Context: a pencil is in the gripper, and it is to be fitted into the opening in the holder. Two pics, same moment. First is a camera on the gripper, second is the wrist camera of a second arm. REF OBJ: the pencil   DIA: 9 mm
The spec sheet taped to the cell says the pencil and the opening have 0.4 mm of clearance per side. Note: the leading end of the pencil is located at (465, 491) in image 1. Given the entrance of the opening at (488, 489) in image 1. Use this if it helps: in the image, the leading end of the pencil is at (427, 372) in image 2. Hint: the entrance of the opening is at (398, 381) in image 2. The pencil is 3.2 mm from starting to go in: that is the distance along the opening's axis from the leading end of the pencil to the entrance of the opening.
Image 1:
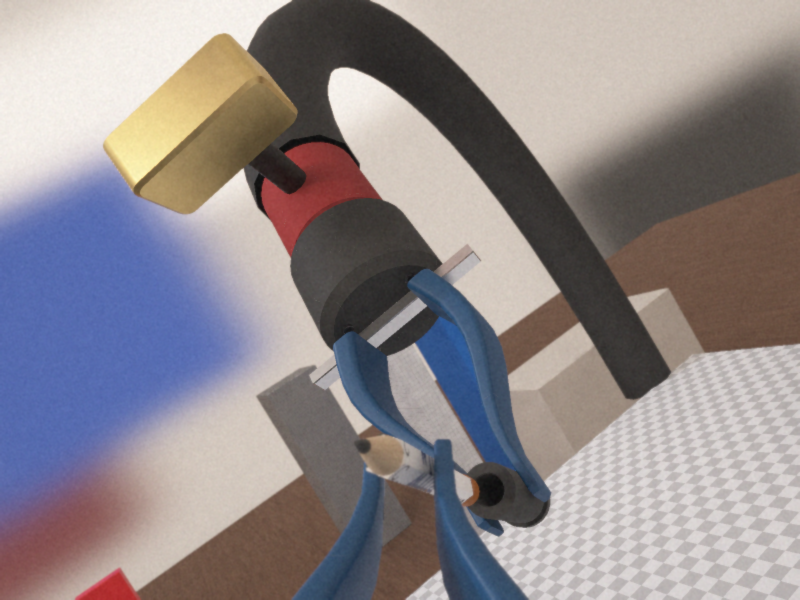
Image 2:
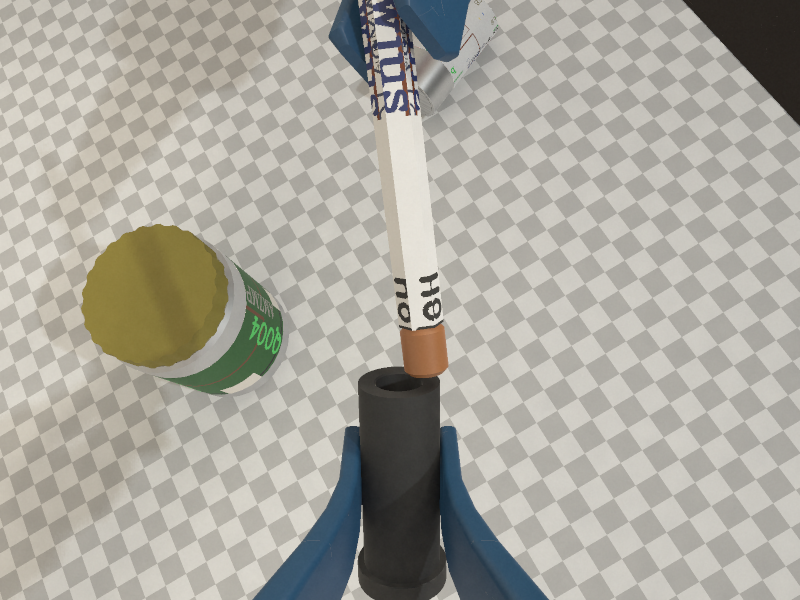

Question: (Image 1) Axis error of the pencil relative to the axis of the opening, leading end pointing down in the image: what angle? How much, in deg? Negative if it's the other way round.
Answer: 2
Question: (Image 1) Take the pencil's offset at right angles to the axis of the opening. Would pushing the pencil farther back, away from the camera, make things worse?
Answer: Yes
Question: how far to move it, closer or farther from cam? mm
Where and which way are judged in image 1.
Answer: closer, 6.2 mm
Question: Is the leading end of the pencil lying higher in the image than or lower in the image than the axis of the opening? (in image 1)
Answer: Lower
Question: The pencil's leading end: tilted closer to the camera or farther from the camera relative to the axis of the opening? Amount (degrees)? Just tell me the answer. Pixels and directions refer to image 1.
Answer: Farther, 7 degrees
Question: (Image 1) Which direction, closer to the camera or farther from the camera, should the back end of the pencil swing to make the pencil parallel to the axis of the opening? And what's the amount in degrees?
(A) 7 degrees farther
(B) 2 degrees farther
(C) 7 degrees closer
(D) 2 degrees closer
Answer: A
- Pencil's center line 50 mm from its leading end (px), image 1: (426, 474)
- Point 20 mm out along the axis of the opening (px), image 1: (469, 484)
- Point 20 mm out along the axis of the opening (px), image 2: (397, 288)
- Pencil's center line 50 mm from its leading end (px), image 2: (397, 118)
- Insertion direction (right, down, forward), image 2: [0.02, 0.96, 0.27]
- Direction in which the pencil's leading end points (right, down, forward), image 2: [0.12, 0.97, 0.21]
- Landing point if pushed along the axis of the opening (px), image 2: (427, 386)
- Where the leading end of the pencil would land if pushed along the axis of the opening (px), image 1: (468, 492)
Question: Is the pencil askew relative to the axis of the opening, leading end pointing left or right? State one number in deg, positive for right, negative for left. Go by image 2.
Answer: 6
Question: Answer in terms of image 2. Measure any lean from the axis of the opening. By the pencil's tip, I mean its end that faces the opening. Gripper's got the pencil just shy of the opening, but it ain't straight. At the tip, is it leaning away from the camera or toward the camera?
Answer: Toward
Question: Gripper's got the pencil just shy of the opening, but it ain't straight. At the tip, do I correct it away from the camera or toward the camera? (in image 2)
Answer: Away
